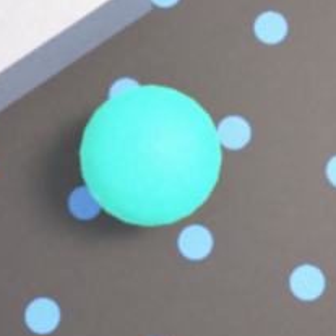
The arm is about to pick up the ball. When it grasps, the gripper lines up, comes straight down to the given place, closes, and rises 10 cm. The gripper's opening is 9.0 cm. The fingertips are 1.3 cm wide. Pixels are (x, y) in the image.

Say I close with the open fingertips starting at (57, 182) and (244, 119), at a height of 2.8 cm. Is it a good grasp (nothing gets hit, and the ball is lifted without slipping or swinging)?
Yes
